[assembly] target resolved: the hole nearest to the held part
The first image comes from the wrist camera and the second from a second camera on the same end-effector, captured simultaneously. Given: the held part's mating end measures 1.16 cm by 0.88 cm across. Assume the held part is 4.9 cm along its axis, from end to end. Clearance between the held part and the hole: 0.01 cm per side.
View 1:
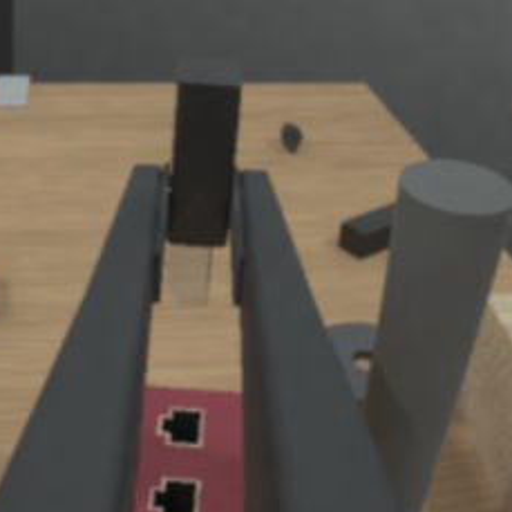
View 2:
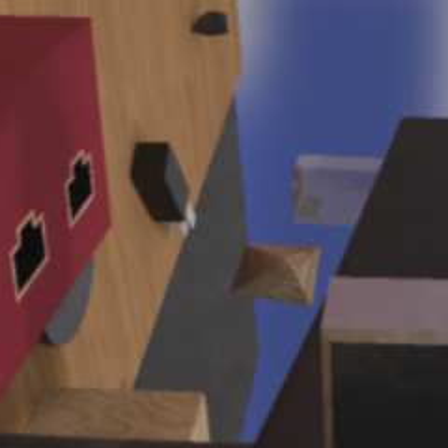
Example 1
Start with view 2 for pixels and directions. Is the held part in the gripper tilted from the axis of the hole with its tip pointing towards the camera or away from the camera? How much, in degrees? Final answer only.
away, 1 degree
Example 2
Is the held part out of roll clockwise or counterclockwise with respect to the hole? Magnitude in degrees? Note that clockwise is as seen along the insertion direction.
counterclockwise, 2 degrees
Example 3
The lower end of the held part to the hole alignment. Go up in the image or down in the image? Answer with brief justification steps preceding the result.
Tip at (297, 189), hole at (80, 189)
Gap along the axis ≈ 37.9 mm
Pushed straight in, it lands at (80, 183)
Its miss has a component of 6.3 px up in the image
Scale that way ≈ 5.78 px/mm
Offset = 6.3 / 5.78 = 1.1 mm
Answer: down
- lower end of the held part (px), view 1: (191, 291)
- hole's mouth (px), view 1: (185, 426)
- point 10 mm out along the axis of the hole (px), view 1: (188, 394)
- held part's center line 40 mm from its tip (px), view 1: (206, 116)
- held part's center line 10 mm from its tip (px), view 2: (355, 192)
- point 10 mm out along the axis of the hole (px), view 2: (137, 191)
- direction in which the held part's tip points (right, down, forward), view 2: [-1.00, -0.05, 0.07]
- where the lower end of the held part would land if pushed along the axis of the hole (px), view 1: (181, 425)
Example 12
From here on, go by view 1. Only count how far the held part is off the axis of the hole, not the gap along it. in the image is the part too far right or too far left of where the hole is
too far left
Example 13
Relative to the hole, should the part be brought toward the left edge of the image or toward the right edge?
It should be brought toward the right edge.
